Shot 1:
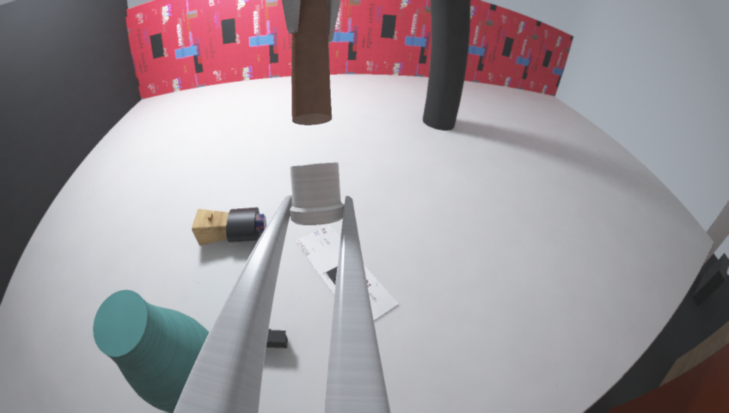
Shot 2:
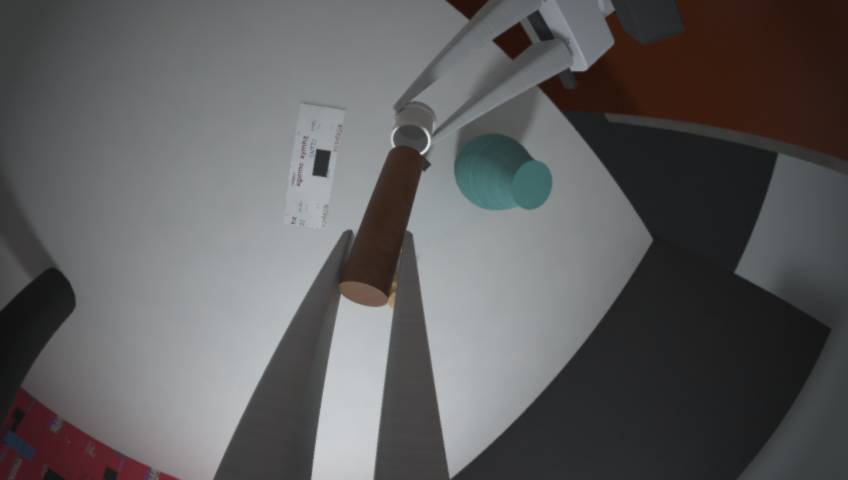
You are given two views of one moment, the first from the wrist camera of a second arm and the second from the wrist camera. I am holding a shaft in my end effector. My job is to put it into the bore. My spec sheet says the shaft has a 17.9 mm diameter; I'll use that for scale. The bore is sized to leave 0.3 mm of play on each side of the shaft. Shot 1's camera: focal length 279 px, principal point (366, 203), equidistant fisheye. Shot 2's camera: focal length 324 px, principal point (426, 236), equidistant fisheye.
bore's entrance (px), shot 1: (314, 163)
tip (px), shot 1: (312, 119)
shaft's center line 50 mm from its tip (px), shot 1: (310, 26)
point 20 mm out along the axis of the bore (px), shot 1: (311, 118)
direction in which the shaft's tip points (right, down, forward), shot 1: [0.07, 1.00, 0.02]
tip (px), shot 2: (405, 160)
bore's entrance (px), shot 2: (410, 140)
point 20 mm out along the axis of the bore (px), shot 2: (405, 161)
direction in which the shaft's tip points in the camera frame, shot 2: [0.17, -0.78, 0.60]
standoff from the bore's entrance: 19 mm
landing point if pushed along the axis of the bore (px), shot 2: (410, 140)
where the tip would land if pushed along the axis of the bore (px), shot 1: (314, 163)

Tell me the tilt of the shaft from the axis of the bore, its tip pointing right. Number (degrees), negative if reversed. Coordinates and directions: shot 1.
0

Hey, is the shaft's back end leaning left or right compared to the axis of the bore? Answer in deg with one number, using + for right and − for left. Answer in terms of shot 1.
0

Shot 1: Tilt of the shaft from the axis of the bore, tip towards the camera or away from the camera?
towards

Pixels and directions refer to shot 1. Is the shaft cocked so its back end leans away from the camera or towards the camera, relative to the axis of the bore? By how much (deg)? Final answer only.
away, 7°
